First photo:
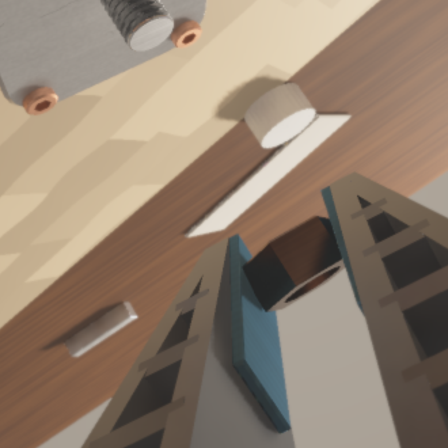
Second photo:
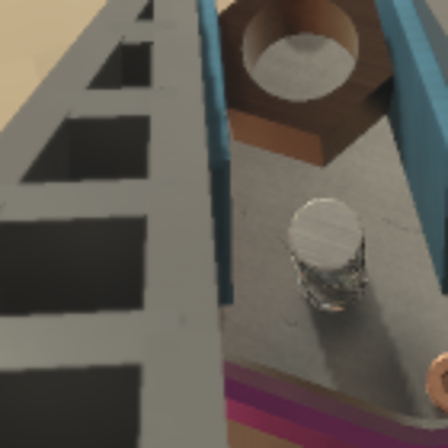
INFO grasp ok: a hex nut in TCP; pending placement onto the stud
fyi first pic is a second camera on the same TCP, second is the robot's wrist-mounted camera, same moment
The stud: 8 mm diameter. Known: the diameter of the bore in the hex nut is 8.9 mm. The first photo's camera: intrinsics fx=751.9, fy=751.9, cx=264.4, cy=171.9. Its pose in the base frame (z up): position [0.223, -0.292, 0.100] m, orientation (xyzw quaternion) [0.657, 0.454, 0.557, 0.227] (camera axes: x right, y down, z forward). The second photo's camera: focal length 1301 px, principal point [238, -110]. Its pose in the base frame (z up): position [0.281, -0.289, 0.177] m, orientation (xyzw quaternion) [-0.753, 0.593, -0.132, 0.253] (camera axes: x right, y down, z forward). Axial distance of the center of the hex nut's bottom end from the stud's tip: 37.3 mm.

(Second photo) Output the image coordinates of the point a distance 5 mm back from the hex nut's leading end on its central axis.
[301, 56]
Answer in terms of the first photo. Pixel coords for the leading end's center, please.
[285, 242]
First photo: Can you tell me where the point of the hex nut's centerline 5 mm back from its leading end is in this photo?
[305, 273]
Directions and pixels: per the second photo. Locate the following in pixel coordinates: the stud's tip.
[326, 233]
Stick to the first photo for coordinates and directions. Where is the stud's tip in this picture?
[151, 34]
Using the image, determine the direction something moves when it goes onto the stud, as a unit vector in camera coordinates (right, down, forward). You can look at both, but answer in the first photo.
[-0.53, -0.80, 0.28]
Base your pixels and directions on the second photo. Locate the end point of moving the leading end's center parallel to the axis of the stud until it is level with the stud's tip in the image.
[326, 231]
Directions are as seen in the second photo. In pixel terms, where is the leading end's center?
[305, 83]
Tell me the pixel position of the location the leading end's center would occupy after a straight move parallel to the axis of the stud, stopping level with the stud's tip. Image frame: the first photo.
[152, 35]
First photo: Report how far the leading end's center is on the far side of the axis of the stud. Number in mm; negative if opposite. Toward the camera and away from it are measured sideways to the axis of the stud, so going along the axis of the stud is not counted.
+0.2
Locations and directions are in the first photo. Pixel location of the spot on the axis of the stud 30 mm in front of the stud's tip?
[257, 198]
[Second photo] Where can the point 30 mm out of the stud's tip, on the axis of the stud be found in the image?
[310, 120]
